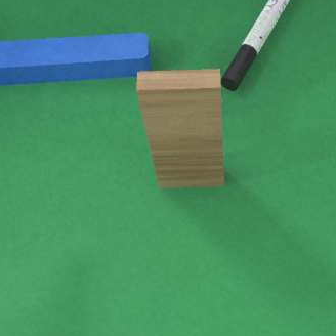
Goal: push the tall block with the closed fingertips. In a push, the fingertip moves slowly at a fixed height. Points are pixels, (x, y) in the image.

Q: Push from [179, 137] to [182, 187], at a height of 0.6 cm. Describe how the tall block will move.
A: It slides, and turns counterclockwise by about 55° (seen from above).
